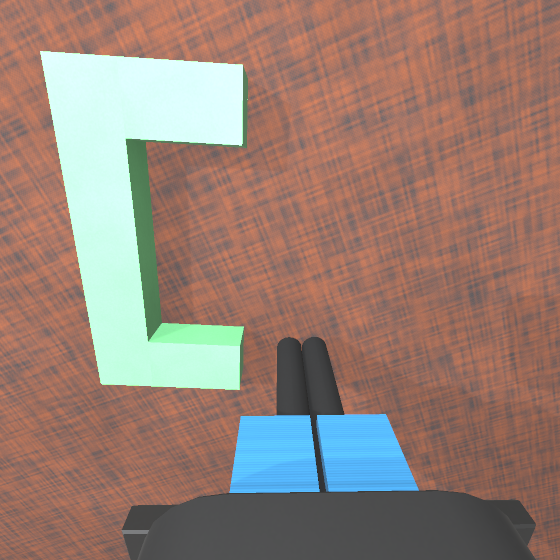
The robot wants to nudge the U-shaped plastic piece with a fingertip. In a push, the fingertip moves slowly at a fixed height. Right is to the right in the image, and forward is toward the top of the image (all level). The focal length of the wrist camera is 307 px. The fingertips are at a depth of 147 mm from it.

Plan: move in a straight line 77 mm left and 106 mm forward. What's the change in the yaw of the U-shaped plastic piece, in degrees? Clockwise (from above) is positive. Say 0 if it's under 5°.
-17

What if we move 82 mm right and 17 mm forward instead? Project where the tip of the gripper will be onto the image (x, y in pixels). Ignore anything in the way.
[480, 317]

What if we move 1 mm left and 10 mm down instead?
[298, 339]

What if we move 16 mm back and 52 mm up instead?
[311, 477]

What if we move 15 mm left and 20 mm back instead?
[271, 384]

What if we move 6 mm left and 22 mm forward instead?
[288, 308]

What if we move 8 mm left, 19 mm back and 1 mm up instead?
[285, 384]
